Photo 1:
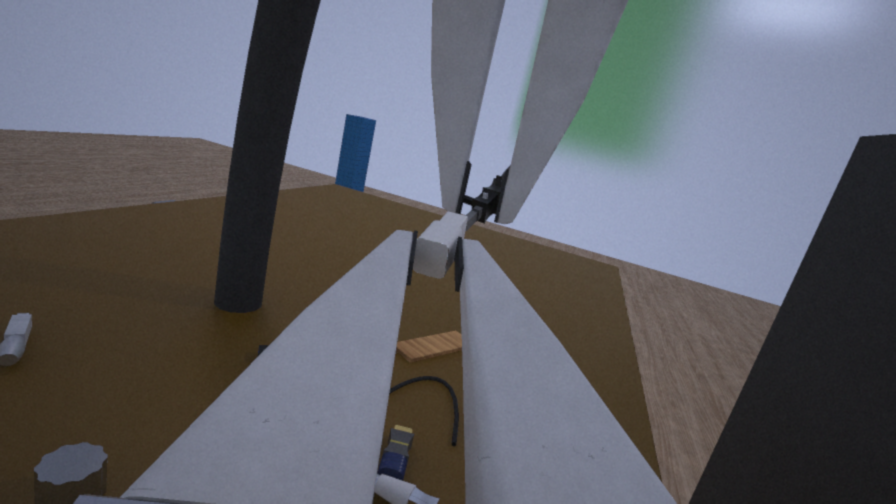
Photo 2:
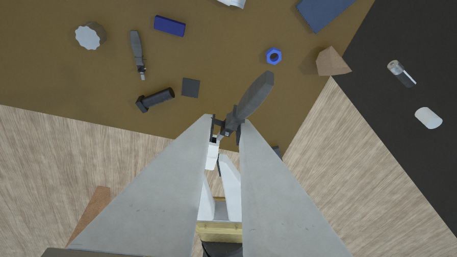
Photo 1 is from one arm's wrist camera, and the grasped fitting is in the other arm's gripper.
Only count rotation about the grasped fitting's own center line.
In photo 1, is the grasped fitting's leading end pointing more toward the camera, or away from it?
toward
